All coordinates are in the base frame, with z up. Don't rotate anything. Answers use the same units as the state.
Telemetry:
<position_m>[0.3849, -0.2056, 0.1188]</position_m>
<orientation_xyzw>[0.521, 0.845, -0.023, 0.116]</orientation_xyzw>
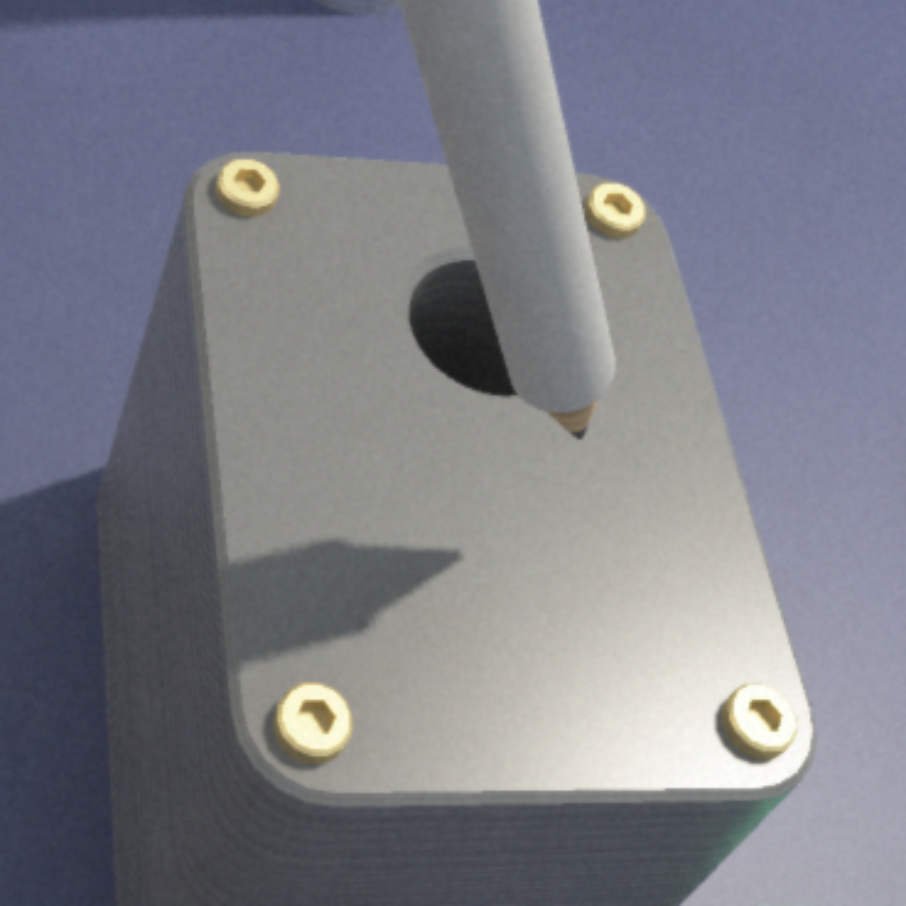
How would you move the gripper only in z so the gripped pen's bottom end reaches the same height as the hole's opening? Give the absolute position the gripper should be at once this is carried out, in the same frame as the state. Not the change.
[0.3849, -0.2056, 0.1073]
